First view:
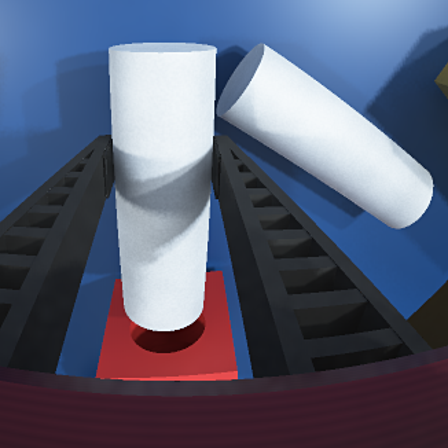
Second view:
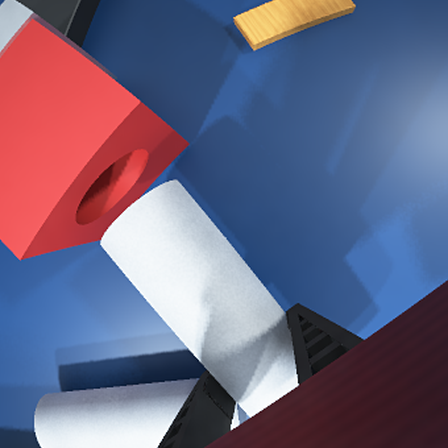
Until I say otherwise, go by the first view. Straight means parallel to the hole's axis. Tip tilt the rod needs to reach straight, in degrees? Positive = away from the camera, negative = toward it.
-1.5°
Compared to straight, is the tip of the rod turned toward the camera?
No
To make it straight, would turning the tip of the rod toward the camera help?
Yes
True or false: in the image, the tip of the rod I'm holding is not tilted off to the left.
False
